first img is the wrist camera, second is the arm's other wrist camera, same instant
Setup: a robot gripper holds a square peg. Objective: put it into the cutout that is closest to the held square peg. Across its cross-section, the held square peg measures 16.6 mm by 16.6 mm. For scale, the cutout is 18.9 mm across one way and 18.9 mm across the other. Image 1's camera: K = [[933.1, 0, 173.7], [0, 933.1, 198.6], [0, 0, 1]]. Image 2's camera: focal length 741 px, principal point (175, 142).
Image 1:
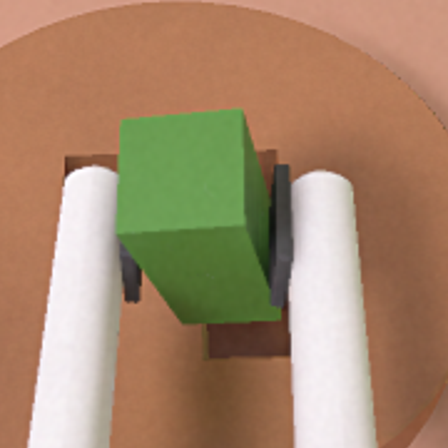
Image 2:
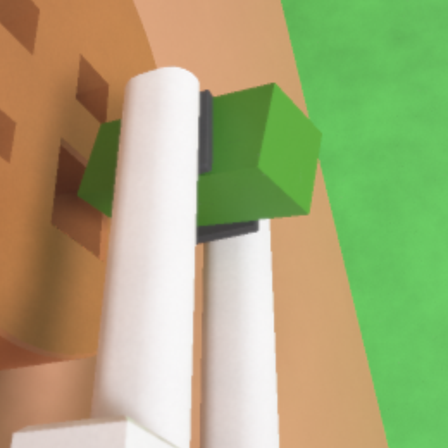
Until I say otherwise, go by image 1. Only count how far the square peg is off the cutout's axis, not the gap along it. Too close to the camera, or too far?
Too close.

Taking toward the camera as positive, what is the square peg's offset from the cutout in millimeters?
1 mm

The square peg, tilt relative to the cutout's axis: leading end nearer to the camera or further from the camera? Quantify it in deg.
further, 14°

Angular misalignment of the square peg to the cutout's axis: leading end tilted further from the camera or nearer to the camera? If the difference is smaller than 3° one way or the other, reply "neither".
further

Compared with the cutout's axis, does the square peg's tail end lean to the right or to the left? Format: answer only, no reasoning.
left

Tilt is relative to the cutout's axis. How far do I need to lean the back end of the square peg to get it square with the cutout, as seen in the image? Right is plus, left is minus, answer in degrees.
10°

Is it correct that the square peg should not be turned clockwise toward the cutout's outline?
Yes

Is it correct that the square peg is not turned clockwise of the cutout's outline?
No
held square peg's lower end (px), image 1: (230, 275)
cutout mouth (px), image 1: (258, 306)
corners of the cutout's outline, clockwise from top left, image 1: (203, 263), (305, 260), (317, 352), (208, 355)
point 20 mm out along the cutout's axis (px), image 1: (266, 244)
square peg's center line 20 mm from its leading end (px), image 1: (209, 231)
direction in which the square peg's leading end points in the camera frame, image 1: [0.21, 0.40, 0.89]
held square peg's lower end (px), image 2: (116, 178)
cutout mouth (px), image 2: (83, 200)
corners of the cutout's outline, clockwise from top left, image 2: (63, 142), (108, 182), (103, 257), (54, 221)
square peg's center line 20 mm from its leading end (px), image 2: (192, 165)
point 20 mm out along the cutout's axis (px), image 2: (165, 180)
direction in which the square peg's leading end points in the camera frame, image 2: [-0.76, 0.15, 0.63]
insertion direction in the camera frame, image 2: [-0.90, 0.24, 0.38]
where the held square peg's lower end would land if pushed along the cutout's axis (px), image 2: (69, 190)
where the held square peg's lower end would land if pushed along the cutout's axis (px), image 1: (228, 309)

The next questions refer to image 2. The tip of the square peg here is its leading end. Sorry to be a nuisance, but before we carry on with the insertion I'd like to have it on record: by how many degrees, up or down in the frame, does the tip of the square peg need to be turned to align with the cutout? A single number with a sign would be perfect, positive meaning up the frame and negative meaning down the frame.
-3°

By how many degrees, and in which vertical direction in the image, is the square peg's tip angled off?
3° up

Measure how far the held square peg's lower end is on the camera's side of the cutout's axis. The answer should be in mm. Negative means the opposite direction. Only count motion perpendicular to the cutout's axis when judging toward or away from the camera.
5

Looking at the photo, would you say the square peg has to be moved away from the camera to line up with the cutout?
Yes
